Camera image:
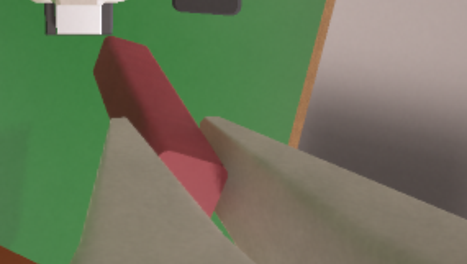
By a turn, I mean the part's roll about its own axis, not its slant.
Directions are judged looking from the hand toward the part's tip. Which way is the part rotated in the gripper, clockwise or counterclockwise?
clockwise

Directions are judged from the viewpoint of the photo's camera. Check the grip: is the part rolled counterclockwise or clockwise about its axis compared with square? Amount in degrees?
clockwise, 16°

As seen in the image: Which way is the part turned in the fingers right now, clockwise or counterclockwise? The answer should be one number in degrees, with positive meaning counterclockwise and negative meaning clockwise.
-16
